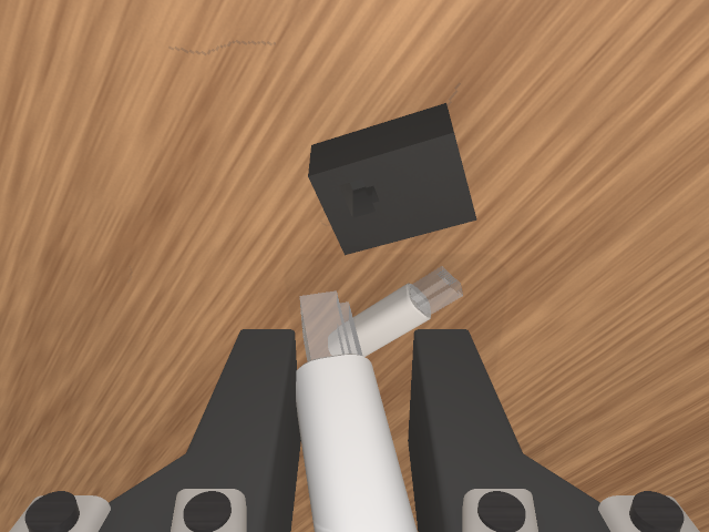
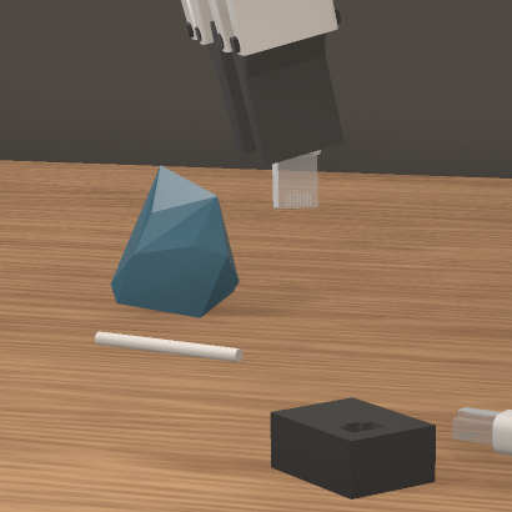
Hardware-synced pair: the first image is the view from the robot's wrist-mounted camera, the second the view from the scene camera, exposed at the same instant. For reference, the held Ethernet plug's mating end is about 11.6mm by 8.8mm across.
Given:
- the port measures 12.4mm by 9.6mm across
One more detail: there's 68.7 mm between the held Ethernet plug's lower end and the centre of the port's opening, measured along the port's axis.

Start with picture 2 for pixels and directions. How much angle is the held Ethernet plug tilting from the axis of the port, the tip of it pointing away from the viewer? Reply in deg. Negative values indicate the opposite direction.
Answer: -11

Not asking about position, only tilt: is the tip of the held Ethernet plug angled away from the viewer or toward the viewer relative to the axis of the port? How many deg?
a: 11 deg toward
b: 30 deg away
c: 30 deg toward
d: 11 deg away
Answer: a

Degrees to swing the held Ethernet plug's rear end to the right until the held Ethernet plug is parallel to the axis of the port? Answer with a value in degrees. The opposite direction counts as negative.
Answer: 1

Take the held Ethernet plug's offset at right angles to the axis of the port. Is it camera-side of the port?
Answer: Yes.

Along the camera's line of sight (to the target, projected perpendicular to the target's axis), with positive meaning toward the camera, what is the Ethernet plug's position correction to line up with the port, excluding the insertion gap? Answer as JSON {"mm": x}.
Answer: {"mm": -13.2}

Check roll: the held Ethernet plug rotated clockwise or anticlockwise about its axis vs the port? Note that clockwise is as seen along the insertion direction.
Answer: clockwise

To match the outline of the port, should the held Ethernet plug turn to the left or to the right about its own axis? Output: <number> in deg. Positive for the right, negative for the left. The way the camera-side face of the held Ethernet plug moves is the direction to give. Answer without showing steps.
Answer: 19

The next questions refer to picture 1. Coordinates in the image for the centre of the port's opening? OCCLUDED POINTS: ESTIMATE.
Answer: (357, 198)

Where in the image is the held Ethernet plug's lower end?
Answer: (319, 314)

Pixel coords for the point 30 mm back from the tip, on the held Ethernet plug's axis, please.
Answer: (350, 463)

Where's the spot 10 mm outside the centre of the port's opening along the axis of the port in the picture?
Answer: (357, 219)

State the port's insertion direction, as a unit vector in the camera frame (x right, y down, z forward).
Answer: [0.00, -0.66, 0.75]

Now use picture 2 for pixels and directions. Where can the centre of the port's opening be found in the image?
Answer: (362, 427)

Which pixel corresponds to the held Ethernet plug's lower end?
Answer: (295, 207)

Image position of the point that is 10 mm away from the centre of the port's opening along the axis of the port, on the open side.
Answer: (362, 394)

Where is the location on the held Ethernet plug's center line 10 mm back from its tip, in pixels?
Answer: (294, 172)

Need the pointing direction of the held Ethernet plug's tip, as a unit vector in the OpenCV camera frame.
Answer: [0.02, 1.00, 0.03]

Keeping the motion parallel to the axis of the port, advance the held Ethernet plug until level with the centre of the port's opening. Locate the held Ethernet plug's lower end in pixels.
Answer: (298, 439)

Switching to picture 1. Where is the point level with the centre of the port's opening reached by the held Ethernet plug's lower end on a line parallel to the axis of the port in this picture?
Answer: (330, 131)
